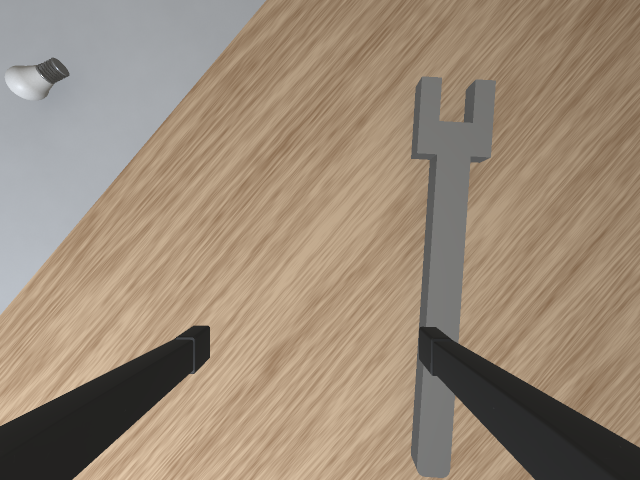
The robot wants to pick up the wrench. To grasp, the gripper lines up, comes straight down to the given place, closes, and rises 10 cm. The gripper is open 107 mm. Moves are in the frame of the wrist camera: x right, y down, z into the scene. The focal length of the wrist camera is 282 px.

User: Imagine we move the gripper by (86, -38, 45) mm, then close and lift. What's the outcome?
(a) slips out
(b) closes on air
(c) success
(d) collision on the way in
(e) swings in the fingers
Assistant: c

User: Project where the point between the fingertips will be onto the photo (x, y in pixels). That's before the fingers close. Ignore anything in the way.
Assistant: (442, 261)

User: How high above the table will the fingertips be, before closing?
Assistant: 6 mm

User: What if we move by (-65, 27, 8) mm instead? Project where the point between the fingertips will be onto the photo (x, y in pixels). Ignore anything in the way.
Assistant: (195, 386)

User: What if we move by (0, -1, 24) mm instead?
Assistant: (314, 325)
